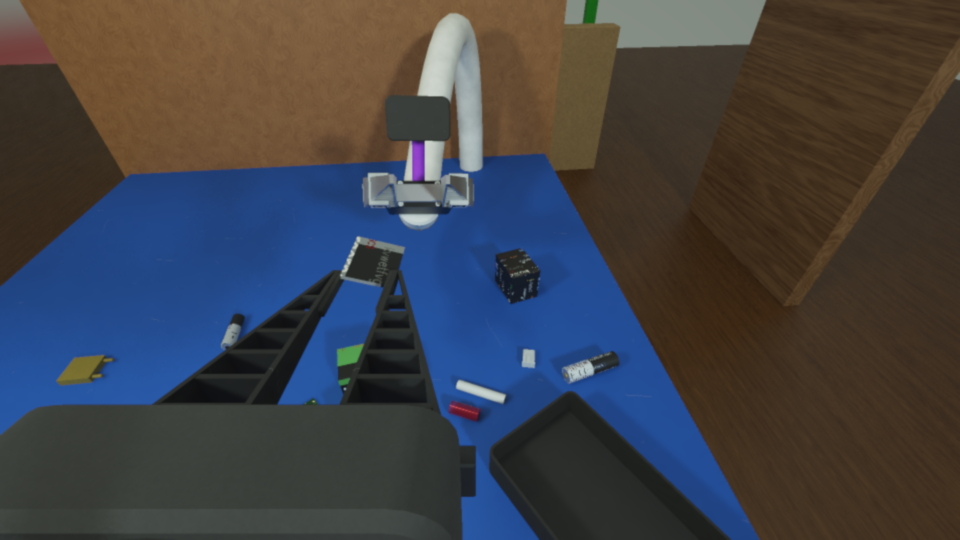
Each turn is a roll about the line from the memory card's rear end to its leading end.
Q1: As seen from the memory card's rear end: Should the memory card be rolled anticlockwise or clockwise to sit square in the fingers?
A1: Anticlockwise
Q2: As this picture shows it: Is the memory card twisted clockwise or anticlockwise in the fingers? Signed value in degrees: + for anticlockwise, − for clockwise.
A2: -16
